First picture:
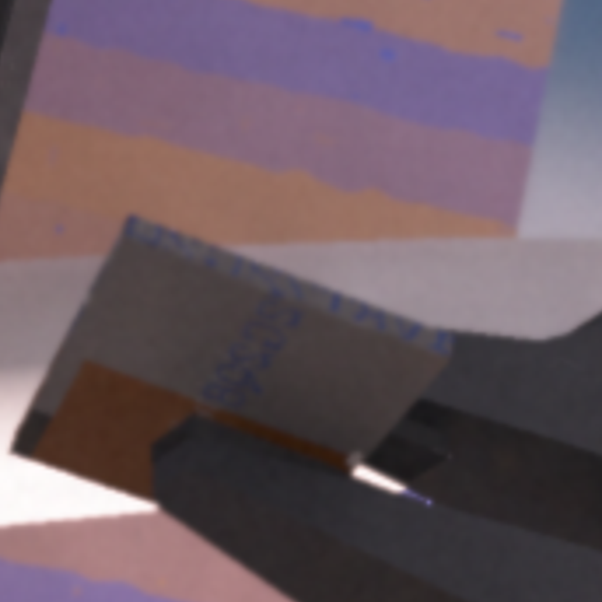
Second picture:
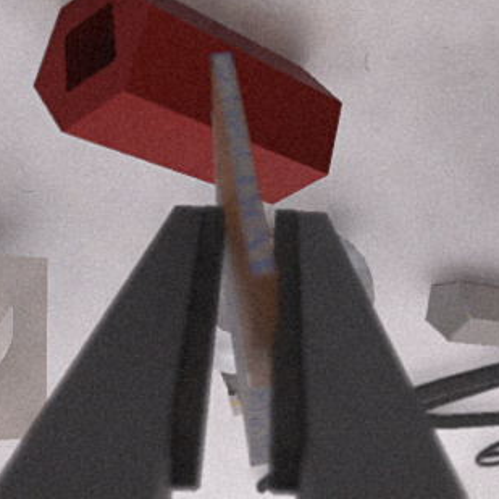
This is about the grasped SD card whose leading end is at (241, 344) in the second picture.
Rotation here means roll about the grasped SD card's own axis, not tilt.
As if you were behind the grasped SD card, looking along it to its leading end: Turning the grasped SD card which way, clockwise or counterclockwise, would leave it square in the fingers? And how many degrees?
Clockwise, 12°
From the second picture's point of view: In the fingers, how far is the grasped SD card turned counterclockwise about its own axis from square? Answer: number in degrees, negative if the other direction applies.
12
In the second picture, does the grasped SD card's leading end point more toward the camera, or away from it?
Away
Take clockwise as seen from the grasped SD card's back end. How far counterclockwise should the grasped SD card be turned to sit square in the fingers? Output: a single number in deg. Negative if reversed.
-12
